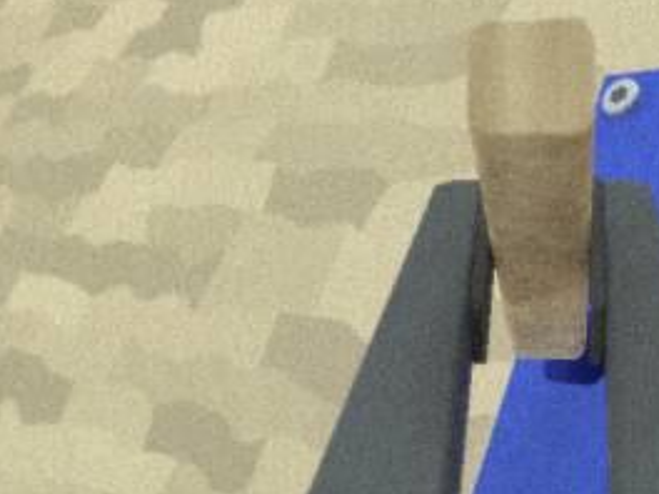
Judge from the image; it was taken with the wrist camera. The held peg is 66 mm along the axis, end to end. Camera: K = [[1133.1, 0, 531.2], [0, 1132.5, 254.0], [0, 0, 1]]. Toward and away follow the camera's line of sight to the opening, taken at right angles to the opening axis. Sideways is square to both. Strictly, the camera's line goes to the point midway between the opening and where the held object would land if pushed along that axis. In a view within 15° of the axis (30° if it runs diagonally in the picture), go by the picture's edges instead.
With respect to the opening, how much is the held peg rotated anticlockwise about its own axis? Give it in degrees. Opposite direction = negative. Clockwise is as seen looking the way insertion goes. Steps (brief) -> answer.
Across its tip, its midline runs from x=510, y=322 to x=585, y=322
Matched to the opening, that would run from x=512, y=313 to x=584, y=332
So it's rolled about 15° anticlockwise
Final answer: 15
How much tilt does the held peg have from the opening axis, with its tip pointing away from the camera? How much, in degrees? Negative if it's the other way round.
33
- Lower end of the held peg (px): x=548, y=322
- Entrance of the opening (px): x=580, y=347
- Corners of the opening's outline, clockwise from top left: x=560, y=311, x=622, y=313, x=601, y=386, x=538, y=381
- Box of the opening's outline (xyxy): [538, 311, 622, 386]
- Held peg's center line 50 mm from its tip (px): x=537, y=163
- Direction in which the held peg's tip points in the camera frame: [0.03, 0.35, 0.94]
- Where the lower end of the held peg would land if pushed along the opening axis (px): x=580, y=346
